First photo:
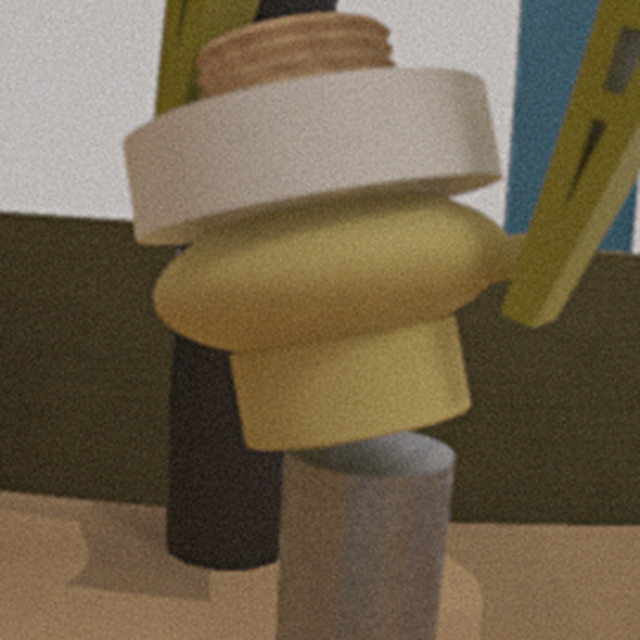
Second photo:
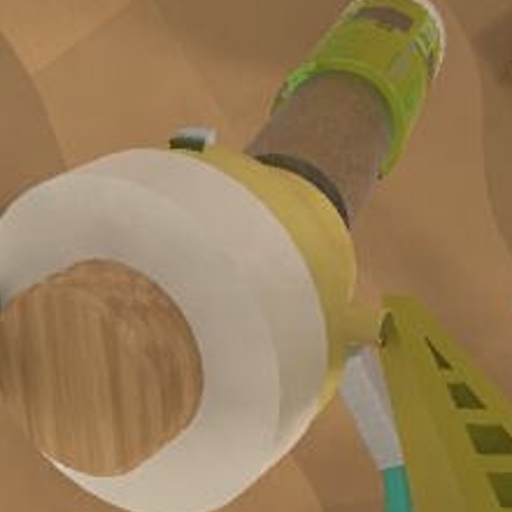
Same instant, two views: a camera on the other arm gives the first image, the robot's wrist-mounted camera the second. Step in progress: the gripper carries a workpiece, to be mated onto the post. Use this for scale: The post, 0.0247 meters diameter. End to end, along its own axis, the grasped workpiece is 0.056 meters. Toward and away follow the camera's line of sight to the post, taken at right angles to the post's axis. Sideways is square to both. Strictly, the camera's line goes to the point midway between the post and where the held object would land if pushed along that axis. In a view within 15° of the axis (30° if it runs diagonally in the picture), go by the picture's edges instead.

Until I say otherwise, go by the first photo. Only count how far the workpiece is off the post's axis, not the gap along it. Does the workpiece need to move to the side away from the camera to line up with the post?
Yes

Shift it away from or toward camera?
Away

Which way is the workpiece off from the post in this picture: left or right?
left

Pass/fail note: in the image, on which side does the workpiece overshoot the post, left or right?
Left

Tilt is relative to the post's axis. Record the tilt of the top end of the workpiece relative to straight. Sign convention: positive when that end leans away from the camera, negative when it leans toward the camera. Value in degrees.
9°

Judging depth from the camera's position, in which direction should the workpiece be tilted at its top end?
Toward the camera's position

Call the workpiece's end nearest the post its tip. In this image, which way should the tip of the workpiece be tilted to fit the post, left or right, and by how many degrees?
Left, 14 degrees

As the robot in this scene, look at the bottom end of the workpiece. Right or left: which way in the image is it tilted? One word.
right
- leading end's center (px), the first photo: (358,425)
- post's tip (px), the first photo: (369,449)
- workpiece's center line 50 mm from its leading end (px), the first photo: (298,78)
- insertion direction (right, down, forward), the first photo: [-0.07, 0.99, 0.10]
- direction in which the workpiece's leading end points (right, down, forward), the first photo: [0.17, 0.98, -0.05]
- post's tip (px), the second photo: (276,224)
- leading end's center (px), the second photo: (271,257)
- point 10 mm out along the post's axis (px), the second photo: (263,245)
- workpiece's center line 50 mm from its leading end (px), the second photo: (93,370)
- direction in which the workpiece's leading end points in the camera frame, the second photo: [0.54, -0.40, 0.74]
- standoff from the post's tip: 4.6 mm
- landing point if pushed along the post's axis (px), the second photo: (276,247)
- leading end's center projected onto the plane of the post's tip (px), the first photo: (356,456)
